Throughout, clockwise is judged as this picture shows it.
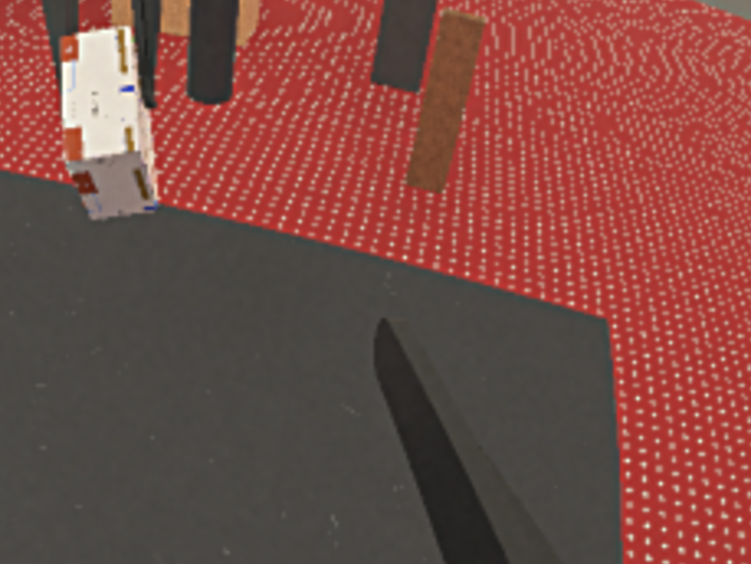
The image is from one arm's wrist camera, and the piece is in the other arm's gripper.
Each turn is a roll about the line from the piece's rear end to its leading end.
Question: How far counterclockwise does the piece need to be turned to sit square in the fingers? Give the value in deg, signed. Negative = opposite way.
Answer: +9.3
